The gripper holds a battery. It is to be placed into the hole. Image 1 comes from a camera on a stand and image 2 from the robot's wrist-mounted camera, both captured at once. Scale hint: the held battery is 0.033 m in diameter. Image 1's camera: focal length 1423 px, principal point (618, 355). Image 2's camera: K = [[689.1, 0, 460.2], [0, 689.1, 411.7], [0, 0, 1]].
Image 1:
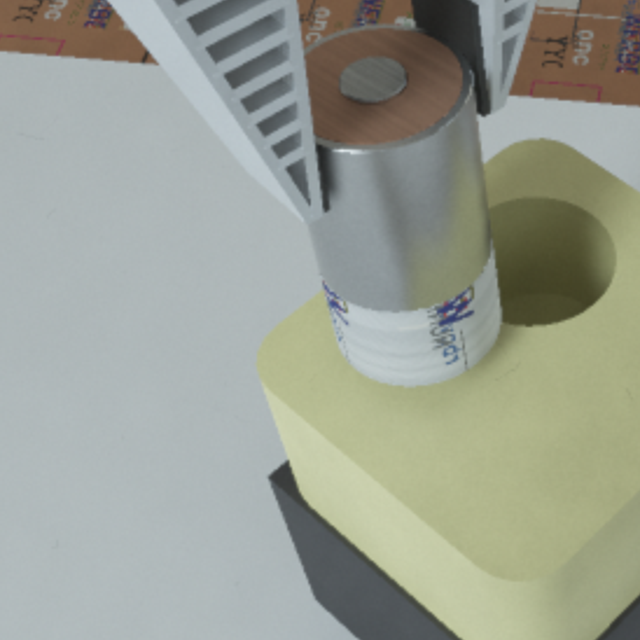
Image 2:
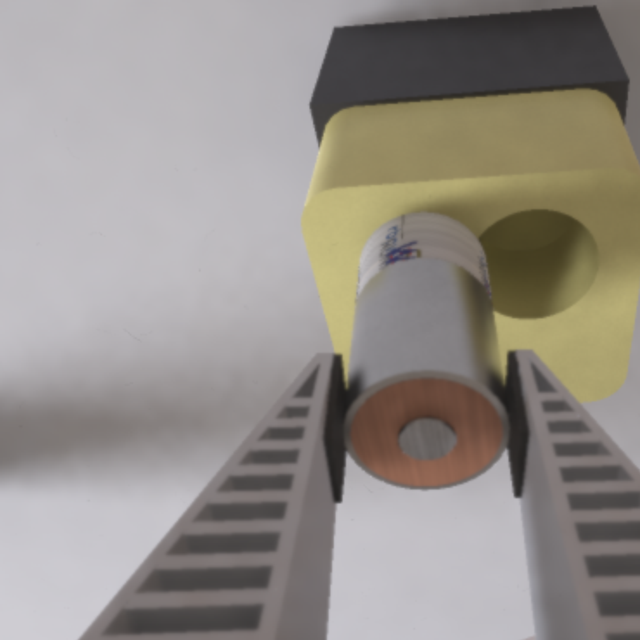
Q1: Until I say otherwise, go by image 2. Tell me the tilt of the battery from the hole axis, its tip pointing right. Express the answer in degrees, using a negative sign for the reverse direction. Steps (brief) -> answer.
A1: Tip at (423, 270)
50 mm back along its center line: (426, 398)
If it were straight, that would be at (417, 410)
The difference has a component of 9.9 px right
At about 4.77 px/mm, that's 9.9 / 4.77 = 2.1 mm
Its back end leans asin(2.1 / 50) = 2° that way, so its tip points left
Answer: -2
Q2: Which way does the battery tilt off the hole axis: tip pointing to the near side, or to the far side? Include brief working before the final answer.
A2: If it were straight, the battery would be seen about 35° from end-on
It's seen about 31° from end-on
Its back end leans 35 - 31 = 4° to the near side, so its tip points to the far side
Answer: far side
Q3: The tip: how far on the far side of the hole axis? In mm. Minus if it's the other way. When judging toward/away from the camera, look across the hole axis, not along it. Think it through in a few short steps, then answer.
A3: Image 2: tip at (423, 270), hole at (533, 268)
Image 1: tip at (418, 322), hole at (533, 259)
Let g be the gap along the axis, d the offset away from image 2's camera, and s the offset to the right in image 2
s ≈ -28.9 mm
In image 2 it looks -4.2 mm out along the axis: 0.58 g + 0.81 d + 0.11 s = -4.2
In image 1 it looks -11.0 mm out along the axis: 0.63 g - 0.57 d + 0.53 s = -11.0
Solving: g = 3.5 mm, d = -3.7 mm
Answer: -3.7
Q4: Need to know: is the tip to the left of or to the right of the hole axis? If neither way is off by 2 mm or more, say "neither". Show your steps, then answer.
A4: Tip at (423, 270), hole at (533, 268)
Gap along the axis ≈ 3.2 mm
Pushed straight in, it lands at (423, 263)
Its miss has a component of 109.2 px left
Scale that way ≈ 3.78 px/mm
Offset = 109.2 / 3.78 = 28.9 mm
Answer: left
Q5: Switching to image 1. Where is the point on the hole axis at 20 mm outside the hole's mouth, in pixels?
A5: (528, 195)
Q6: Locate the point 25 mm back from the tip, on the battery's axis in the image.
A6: (402, 235)
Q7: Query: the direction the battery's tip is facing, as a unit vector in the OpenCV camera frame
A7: [0.01, 0.64, 0.77]
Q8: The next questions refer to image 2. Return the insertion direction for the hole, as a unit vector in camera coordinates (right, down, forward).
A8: [-0.01, -0.73, 0.68]
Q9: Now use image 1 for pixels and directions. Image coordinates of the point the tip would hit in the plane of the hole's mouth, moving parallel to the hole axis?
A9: (420, 332)
